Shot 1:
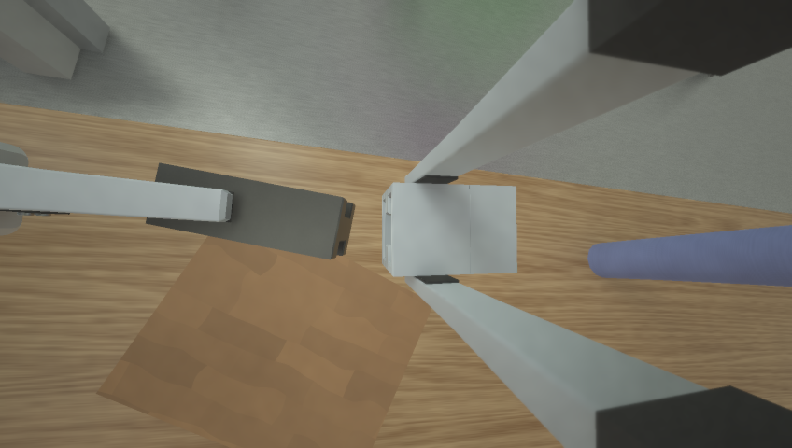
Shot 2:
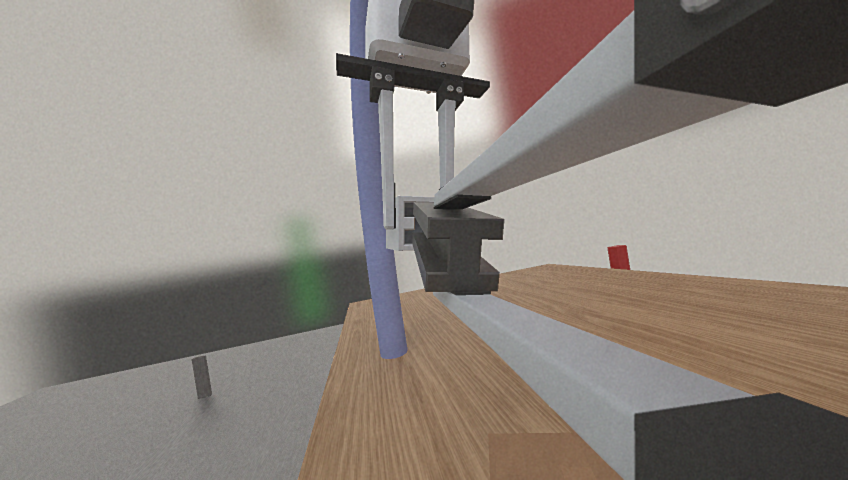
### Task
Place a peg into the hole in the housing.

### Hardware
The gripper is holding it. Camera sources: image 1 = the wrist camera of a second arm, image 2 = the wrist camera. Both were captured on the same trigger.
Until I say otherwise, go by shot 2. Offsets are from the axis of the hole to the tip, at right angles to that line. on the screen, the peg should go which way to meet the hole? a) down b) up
b

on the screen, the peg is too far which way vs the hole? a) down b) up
a

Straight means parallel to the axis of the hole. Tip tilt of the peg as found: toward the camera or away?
As found, the tip is tilted 13° away from the camera.

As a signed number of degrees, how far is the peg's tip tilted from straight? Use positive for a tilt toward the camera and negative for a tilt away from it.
-13°

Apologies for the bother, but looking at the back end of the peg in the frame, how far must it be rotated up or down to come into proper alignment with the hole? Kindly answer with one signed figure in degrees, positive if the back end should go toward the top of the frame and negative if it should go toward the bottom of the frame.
+9°

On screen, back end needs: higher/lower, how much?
Higher, 9°
